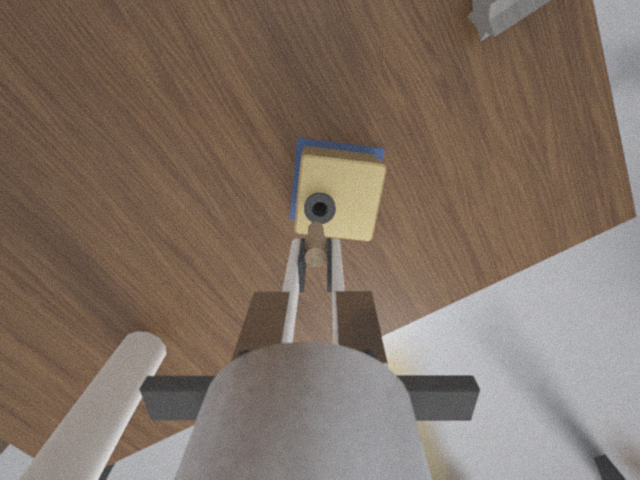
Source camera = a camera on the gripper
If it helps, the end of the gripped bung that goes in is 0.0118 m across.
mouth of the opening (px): (319, 209)
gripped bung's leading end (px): (315, 229)
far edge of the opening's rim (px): (320, 217)
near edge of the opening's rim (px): (319, 201)
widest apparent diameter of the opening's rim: 16 px
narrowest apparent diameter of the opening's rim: 15 px
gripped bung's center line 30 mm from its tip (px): (316, 250)
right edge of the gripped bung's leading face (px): (323, 228)
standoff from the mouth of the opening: 43.5 mm
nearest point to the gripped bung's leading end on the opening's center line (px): (321, 230)
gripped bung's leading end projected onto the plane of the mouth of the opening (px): (315, 208)
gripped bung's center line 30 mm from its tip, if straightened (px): (316, 248)

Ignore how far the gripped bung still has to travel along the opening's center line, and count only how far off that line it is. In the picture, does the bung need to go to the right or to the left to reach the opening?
It needs to go to the right.

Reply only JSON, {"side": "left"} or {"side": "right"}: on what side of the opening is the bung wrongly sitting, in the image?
{"side": "left"}

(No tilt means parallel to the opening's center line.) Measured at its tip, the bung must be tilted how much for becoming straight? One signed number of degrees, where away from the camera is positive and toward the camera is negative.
+2°

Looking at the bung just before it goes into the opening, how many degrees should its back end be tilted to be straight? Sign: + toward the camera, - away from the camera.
+2°

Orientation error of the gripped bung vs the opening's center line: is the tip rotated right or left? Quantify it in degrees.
0°
